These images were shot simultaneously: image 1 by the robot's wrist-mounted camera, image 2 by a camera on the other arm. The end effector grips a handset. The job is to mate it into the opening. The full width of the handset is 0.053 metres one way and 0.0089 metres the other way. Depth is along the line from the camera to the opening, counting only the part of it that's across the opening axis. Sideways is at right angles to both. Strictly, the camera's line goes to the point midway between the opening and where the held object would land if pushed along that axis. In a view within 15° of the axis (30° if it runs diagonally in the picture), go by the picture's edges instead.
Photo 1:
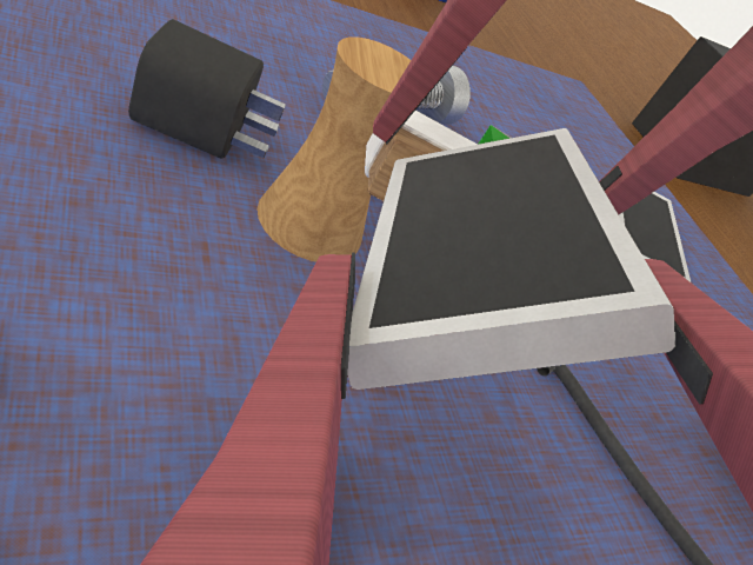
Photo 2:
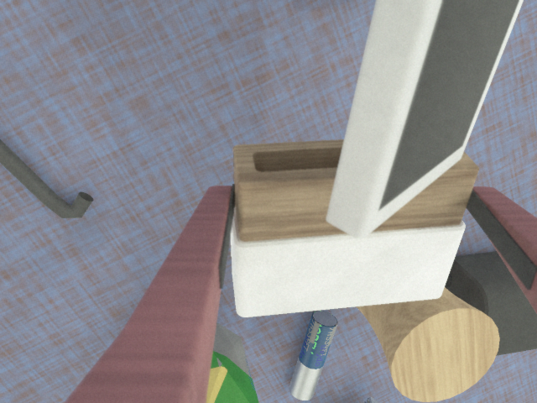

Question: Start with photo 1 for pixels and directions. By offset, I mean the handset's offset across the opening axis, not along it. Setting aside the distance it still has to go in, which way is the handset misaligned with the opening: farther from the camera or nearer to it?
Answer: Nearer
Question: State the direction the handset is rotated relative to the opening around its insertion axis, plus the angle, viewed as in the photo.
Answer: counterclockwise, 41°
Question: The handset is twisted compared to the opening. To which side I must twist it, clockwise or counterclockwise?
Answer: Clockwise
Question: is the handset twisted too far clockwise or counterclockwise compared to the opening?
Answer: counterclockwise
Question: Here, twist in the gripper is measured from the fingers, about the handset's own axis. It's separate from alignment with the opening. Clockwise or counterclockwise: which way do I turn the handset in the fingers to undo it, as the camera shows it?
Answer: clockwise
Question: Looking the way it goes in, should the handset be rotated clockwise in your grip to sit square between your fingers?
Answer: Yes
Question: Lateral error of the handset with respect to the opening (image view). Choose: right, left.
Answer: Right
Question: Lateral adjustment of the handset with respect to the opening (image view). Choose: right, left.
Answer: Left
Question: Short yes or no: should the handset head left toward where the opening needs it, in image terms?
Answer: Yes
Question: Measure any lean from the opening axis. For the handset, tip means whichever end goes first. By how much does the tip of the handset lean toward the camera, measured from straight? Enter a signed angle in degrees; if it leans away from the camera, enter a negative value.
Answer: -3°
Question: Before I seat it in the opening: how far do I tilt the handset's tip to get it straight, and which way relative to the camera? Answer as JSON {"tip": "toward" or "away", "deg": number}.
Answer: {"tip": "toward", "deg": 3}
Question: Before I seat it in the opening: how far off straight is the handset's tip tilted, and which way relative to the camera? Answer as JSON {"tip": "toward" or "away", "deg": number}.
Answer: {"tip": "away", "deg": 3}
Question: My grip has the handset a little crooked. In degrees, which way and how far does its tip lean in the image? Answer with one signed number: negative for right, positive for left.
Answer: -5°
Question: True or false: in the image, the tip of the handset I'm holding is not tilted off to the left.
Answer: True
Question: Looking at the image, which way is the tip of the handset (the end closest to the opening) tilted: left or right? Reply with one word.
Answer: right
